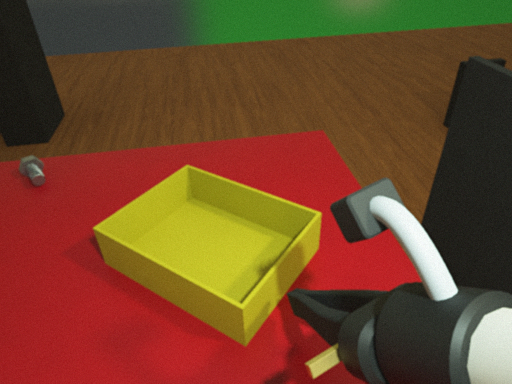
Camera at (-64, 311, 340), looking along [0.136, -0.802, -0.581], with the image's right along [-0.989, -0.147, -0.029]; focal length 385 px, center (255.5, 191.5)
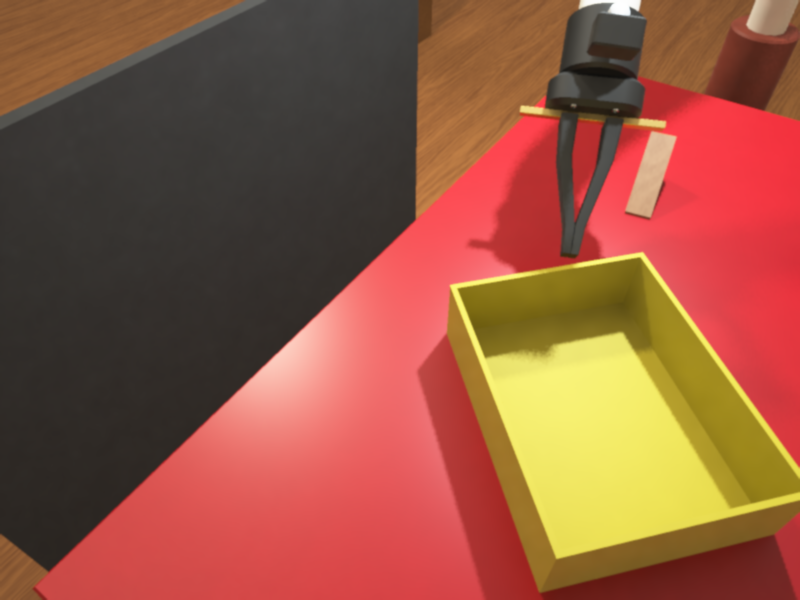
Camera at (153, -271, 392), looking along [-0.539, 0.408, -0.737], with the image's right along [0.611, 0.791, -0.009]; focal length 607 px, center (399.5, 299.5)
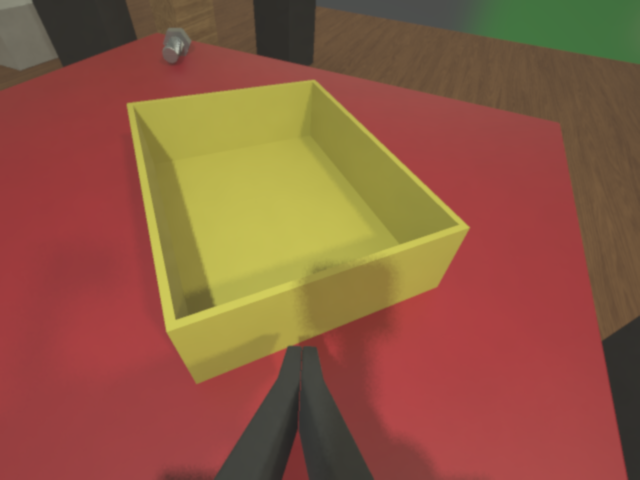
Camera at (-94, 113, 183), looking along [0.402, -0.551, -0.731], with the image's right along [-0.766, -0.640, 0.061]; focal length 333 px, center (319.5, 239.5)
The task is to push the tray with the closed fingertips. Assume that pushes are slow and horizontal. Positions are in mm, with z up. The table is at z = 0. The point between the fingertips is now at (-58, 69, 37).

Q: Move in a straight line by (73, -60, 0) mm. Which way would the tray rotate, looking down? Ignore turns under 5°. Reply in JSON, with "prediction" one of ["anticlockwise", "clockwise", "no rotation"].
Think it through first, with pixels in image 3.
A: The push goes from (301, 370) to (277, 221).
In image 3, it goes mostly up.
The center of mass is at (272, 199). Projected to the push's height, it's at (271, 179).
The push's line passes through the center of mass.
Pushing up, through the center of mass, slides it with almost no turn.
Answer: {"prediction": "no rotation"}

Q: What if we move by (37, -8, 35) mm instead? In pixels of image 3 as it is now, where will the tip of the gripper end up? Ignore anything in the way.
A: (249, 265)

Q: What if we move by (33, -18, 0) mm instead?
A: (276, 301)

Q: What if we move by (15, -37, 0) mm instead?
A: (327, 297)

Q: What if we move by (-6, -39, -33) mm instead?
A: (354, 348)

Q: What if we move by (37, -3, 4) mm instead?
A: (248, 312)
